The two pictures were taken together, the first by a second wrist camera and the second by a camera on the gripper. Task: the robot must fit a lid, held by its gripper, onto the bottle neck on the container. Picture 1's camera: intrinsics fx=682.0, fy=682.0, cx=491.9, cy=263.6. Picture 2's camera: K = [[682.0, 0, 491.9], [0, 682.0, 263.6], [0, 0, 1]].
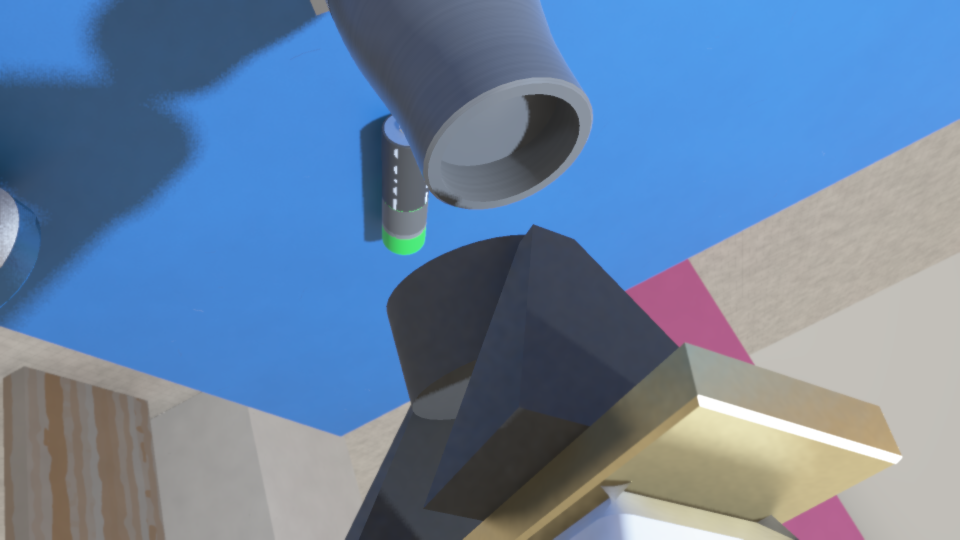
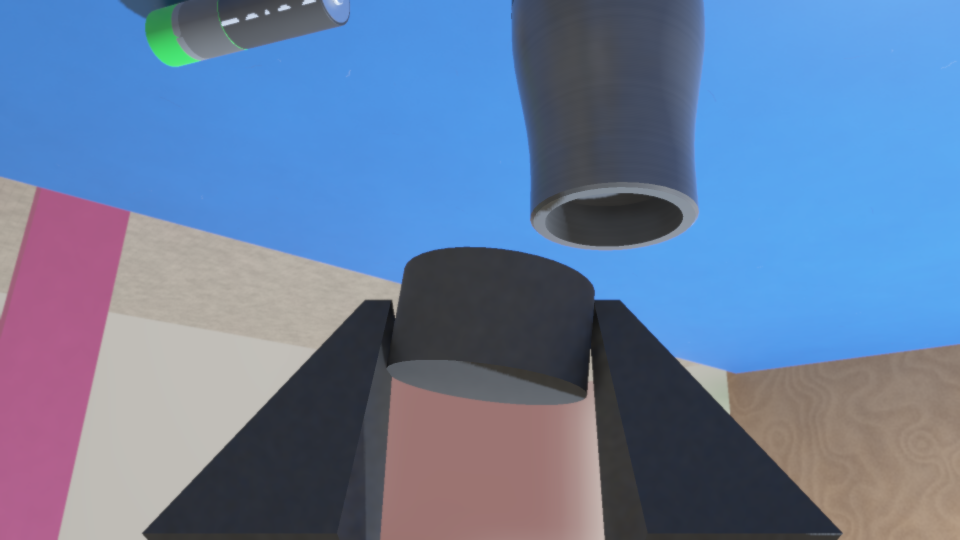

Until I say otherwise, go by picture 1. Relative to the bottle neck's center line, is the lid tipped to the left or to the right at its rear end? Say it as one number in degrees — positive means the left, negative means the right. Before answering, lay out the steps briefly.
Leading end at (479, 286)
10 mm back along its center line: (494, 332)
If it were straight, that would be at (497, 329)
The difference has a component of 4.2 px to the left
At about 5.32 px/mm, that's 4.2 / 5.32 = 0.8 mm
Its rear end leans asin(0.8 / 10) = 5° that way, so its leading end points to the right
Answer: +5
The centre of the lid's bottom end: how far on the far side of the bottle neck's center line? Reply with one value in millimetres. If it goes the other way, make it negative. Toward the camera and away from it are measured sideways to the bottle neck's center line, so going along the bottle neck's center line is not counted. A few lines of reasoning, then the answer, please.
Picture 1: leading end at (479, 286), bottle neck at (511, 152)
Picture 2: leading end at (499, 283), bottle neck at (612, 222)
Let g be the gap along the axis, d the offset away from picture 1's camera, and s the offset to the right in picture 1
s ≈ -16.3 mm
In picture 1 it looks 19.8 mm out along the axis: 0.8 g + 0.6 d + 0.05 s = 19.8
In picture 2 it looks -22.1 mm across the axis (right is positive): -0.84 d + 0.54 s = -22.1
Solving: g = 13.9 mm, d = 15.8 mm
Answer: +15.8
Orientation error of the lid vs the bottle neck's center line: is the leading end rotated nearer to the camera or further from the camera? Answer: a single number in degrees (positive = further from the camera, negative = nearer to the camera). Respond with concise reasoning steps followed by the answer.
Leading end at (479, 286)
10 mm back along its center line: (494, 332)
If it were straight, that would be at (497, 329)
The difference has a component of 1.3 px further from the camera
At about 2.19 px/mm, that's 1.3 / 2.19 = 0.6 mm
Its rear end leans asin(0.6 / 10) = 3° that way, so its leading end points nearer to the camera
Answer: -3
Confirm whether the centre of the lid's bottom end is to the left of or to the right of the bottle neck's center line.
left
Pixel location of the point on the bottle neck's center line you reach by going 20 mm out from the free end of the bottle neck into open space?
(555, 237)
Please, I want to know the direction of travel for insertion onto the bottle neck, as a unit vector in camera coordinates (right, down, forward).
[-0.36, -0.80, 0.49]
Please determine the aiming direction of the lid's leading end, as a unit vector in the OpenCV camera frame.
[-0.30, -0.85, 0.43]
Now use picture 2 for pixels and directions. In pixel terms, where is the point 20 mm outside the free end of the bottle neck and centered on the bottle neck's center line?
(616, 318)
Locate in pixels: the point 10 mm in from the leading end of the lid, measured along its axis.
(492, 333)
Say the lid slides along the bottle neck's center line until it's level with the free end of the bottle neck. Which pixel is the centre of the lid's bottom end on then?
(500, 217)
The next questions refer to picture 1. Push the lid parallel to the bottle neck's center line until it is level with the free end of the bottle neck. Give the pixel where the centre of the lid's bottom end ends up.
(455, 230)
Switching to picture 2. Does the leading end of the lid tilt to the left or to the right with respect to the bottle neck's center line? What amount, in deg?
right, 5°
